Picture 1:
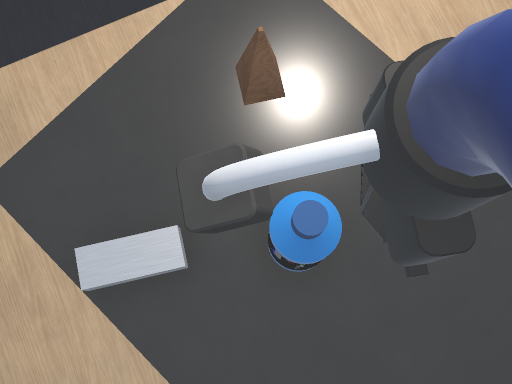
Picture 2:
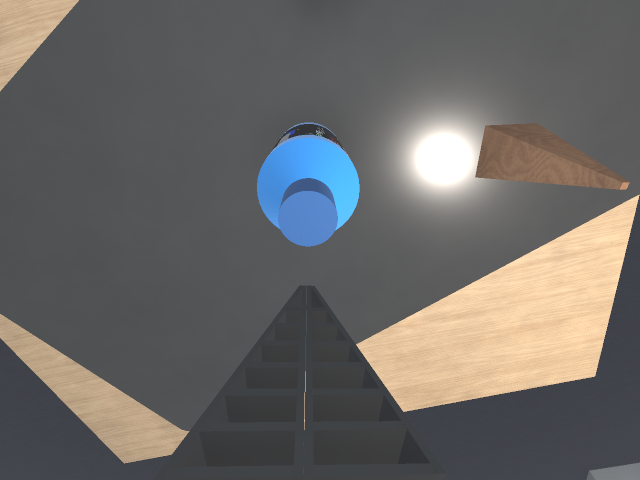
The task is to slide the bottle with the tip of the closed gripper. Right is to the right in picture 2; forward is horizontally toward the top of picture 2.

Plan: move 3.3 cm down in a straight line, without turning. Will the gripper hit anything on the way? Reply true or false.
false
